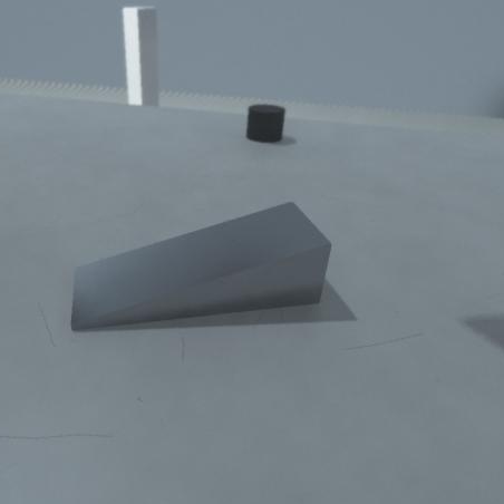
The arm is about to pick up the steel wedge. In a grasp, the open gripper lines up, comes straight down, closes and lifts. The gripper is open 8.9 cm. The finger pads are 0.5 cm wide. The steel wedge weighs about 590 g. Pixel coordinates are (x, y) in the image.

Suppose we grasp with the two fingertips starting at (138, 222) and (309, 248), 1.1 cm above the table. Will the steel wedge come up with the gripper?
No.
